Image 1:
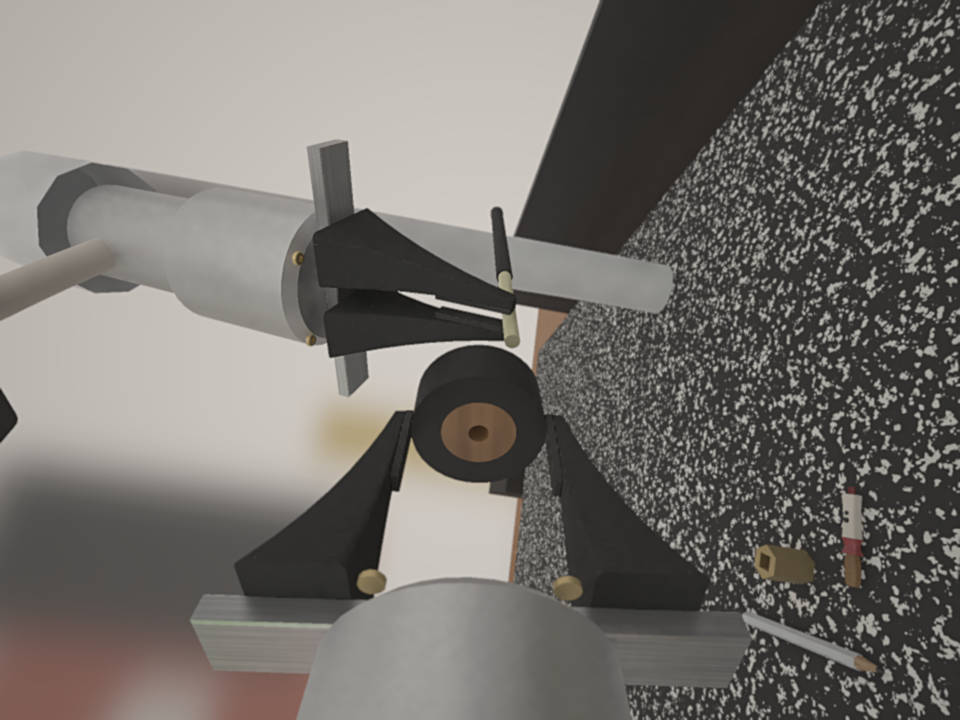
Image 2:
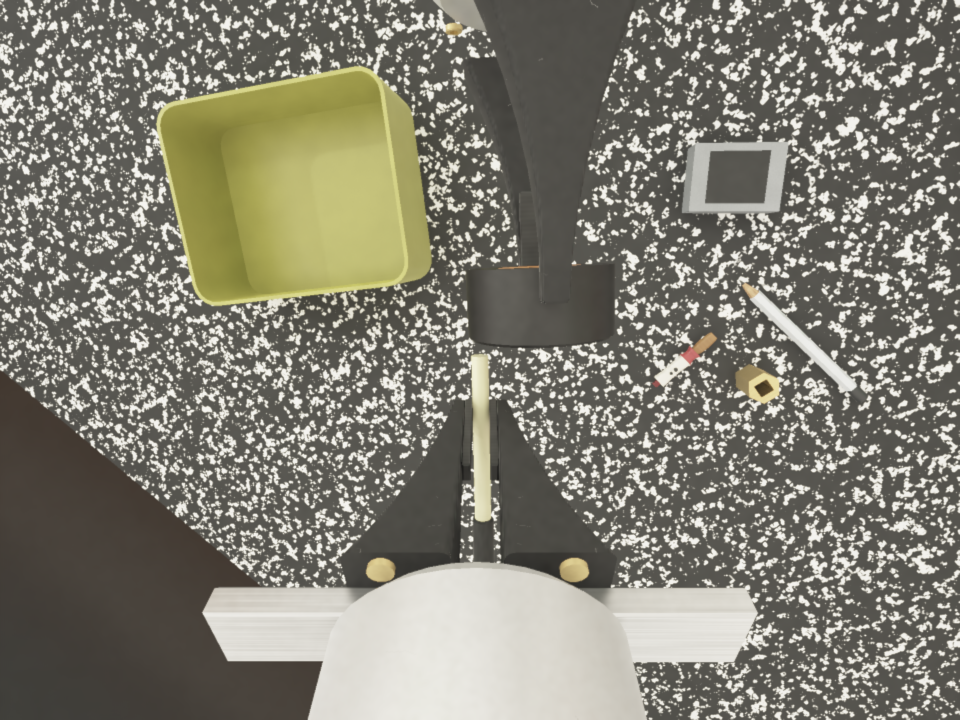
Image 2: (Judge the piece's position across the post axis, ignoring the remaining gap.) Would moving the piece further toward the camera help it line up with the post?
No
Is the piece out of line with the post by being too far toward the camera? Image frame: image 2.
Yes
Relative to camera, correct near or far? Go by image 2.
Far
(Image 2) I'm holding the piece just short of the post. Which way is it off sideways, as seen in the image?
Right.
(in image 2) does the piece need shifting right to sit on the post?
no
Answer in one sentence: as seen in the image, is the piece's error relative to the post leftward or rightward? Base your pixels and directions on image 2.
Its error is rightward.
